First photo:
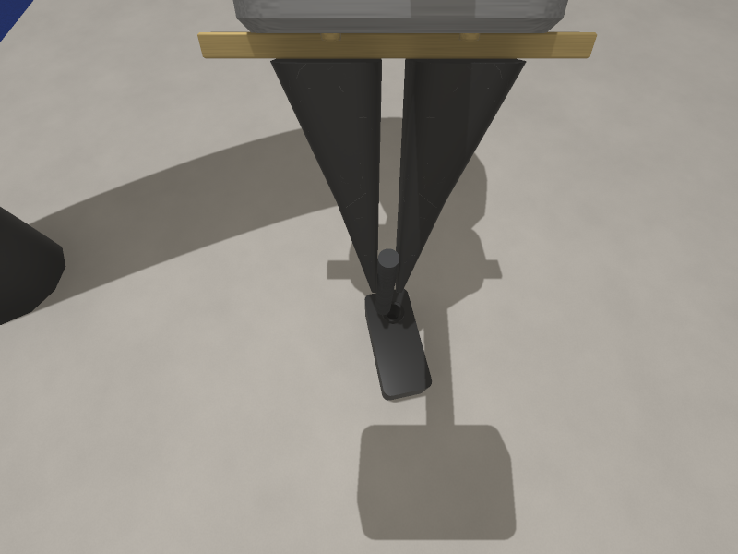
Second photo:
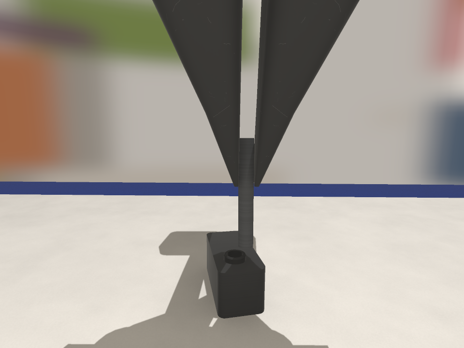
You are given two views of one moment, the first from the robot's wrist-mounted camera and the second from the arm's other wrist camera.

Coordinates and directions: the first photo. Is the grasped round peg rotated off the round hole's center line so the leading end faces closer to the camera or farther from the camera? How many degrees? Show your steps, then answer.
Leading end at (382, 307)
50 mm back along its center line: (387, 269)
If it were straight, that would be at (386, 266)
The difference has a component of 2.4 px closer to the camera
At about 2.14 px/mm, that's 2.4 / 2.14 = 1.1 mm
Its rear end leans asin(1.1 / 50) = 1° that way, so its leading end points farther from the camera
Final answer: farther, 1 deg
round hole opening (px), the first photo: (393, 311)
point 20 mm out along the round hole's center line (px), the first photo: (395, 298)
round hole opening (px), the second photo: (234, 253)
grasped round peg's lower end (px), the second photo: (245, 246)
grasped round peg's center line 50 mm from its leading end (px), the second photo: (246, 157)
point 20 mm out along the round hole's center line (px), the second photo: (235, 219)
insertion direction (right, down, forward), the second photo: [-0.01, 0.99, 0.15]
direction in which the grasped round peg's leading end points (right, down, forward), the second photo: [0.00, 0.99, 0.13]
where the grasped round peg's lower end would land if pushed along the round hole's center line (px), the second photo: (245, 254)
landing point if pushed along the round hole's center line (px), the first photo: (382, 310)
